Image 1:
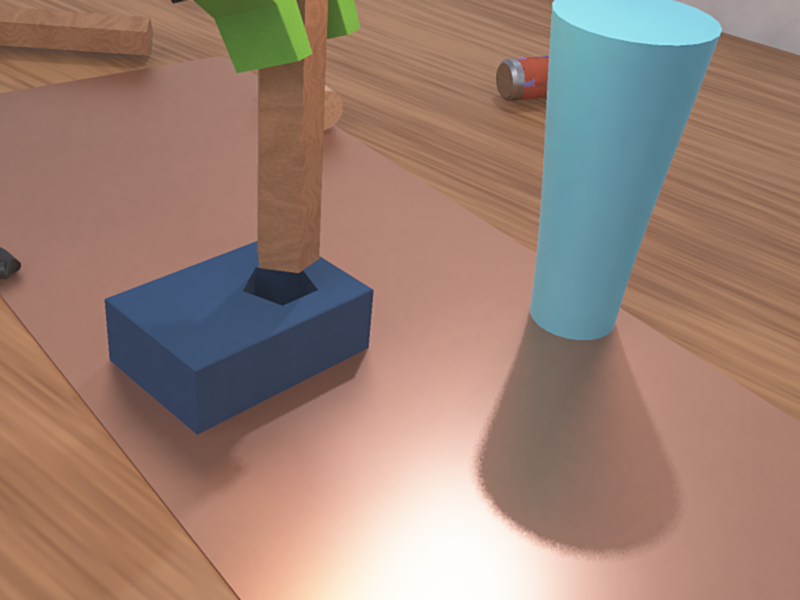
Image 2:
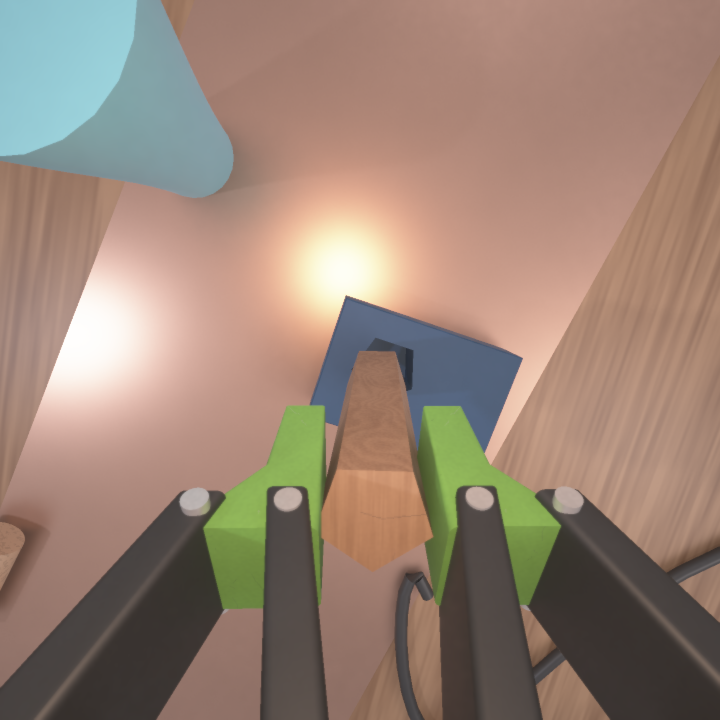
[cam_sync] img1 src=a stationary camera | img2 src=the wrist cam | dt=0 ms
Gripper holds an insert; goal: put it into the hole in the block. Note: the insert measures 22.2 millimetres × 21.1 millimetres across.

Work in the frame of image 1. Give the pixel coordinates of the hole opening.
(280,284)
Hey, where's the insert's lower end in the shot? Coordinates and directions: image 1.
(285,258)
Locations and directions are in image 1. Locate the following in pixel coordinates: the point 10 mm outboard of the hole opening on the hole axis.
(280,259)
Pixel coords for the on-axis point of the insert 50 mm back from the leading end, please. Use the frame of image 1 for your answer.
(288,119)
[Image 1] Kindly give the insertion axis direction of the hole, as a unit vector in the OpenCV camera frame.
[-0.09, 0.83, 0.54]
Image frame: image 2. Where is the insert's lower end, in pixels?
(376,375)
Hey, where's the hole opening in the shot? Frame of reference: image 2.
(385,369)
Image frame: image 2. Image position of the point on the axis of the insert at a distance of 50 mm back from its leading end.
(375,423)
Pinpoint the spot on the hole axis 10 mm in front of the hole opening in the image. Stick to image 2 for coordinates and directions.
(387,375)
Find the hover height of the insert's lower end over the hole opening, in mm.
8.0 mm
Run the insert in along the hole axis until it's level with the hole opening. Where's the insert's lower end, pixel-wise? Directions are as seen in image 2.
(375,370)
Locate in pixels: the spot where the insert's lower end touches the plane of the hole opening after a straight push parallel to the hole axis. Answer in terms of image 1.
(285,278)
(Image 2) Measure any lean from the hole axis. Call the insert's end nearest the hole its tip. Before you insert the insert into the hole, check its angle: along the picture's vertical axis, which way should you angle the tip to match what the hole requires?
Down
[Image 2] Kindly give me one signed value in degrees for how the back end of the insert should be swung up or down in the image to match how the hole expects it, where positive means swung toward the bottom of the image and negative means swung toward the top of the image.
-3.3°
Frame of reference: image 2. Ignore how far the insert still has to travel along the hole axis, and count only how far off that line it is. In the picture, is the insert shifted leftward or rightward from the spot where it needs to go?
It's shifted leftward.
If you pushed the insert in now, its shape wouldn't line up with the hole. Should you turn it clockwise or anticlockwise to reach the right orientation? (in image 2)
Turn it clockwise.
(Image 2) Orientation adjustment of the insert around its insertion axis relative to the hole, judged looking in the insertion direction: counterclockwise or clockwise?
clockwise
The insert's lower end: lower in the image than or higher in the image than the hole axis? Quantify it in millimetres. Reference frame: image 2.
lower, 0.4 mm
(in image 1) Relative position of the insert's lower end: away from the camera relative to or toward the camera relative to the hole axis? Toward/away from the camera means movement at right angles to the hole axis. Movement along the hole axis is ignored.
away
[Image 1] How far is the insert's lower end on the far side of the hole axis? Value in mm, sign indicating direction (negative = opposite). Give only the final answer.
+3.8
